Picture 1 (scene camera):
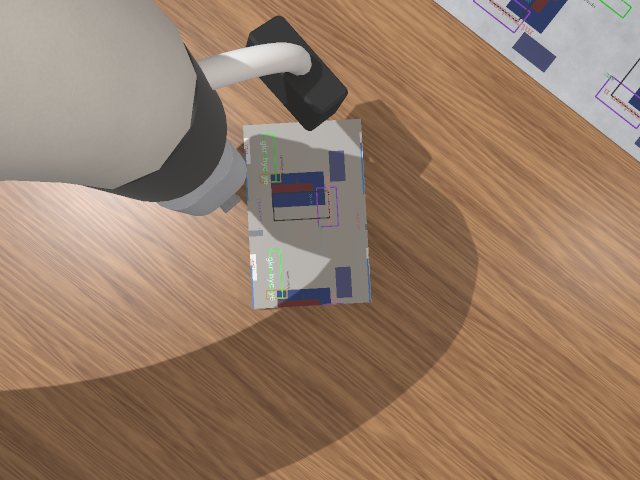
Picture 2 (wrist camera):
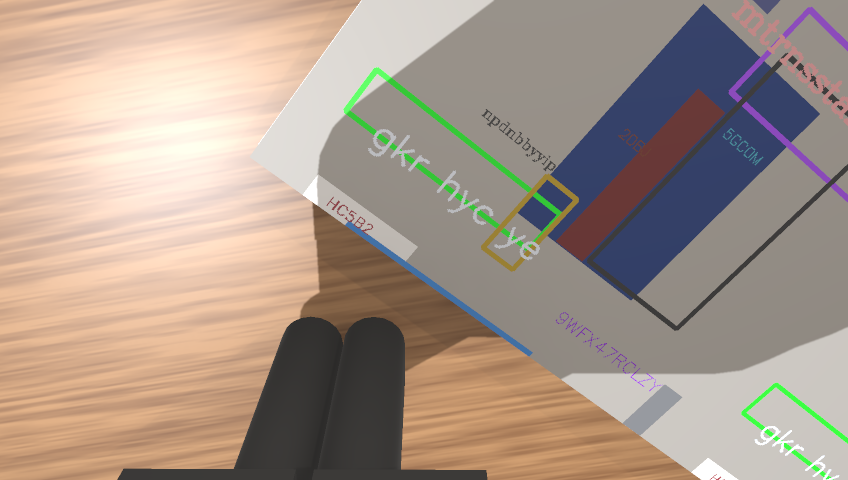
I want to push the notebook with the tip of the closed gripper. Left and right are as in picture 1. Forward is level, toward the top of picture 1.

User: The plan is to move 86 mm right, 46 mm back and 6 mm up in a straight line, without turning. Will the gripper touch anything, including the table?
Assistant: Yes
